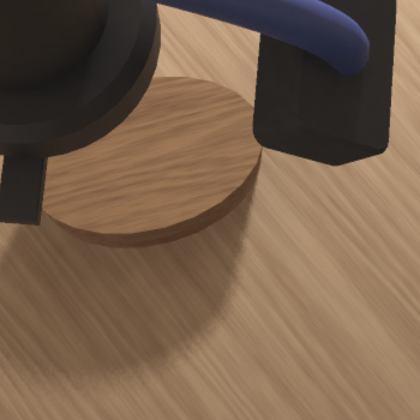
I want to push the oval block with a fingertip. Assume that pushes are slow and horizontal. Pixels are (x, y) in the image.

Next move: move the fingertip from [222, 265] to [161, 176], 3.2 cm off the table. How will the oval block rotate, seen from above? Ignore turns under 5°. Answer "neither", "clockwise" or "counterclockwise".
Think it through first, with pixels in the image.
In the image, it goes mostly up.
The center of mass is at [148, 164]. Projected to the push's height, it's at [147, 160].
The push's line passes through the center of mass.
Pushing up, through the center of mass, slides it with almost no turn.
Answer: neither
